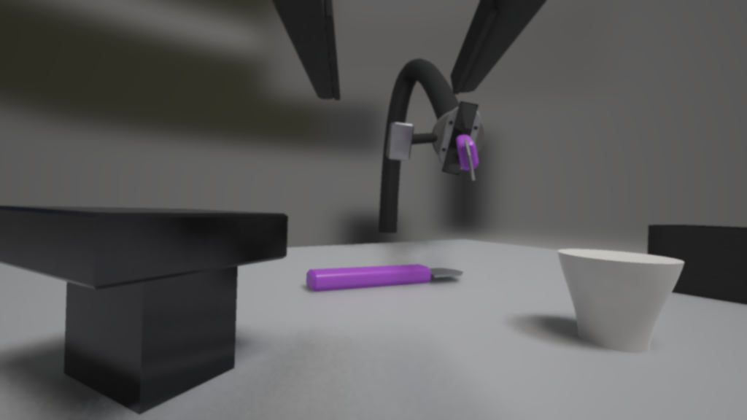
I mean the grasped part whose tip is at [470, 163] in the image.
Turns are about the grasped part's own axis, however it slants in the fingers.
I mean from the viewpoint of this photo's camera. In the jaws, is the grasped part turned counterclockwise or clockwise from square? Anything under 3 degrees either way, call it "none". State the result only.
Counterclockwise

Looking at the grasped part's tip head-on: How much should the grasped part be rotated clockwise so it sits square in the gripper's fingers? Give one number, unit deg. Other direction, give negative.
26

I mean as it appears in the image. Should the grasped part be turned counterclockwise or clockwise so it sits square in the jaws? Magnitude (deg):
26 degrees clockwise
